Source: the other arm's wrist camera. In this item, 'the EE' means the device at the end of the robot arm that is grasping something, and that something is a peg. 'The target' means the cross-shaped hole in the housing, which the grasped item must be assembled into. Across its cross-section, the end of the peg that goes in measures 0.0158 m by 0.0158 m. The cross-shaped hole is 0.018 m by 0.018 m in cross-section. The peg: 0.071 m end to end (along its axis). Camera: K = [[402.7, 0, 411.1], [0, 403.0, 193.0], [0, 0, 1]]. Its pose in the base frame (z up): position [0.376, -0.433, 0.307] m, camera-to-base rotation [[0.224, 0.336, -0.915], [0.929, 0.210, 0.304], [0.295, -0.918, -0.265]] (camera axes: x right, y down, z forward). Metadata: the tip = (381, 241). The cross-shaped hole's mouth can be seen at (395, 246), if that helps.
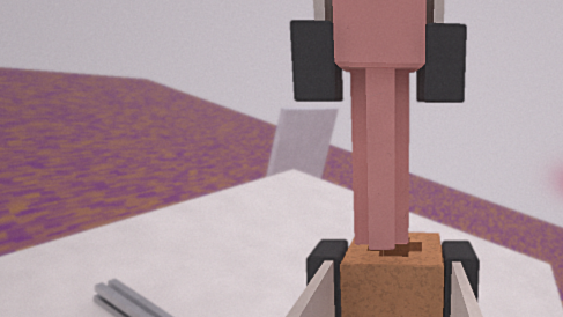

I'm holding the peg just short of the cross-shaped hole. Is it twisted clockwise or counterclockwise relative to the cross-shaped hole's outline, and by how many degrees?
Counterclockwise, 6 degrees.

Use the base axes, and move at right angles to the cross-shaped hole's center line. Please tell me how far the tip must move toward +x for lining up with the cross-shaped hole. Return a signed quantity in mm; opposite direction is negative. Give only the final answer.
-12

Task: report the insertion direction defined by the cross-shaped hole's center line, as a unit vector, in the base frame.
[0.12, 0.27, -0.96]

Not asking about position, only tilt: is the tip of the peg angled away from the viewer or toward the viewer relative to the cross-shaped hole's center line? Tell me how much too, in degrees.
0°

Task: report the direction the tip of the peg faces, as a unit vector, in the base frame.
[0.12, 0.27, -0.96]

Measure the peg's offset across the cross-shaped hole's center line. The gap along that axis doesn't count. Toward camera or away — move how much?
13 mm away from the camera.

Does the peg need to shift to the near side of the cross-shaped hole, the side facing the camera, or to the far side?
far

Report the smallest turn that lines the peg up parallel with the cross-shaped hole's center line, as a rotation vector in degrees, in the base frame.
[0, 0, 0]

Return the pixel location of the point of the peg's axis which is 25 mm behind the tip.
(380, 157)

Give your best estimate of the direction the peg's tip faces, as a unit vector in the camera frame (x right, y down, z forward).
[-0.01, 0.97, 0.23]

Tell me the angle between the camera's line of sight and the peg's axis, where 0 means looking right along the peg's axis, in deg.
70

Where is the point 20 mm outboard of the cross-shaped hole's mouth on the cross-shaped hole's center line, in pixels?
(395, 187)

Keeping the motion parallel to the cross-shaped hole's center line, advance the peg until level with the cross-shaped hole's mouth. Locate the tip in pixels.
(381, 261)

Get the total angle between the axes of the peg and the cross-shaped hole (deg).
0
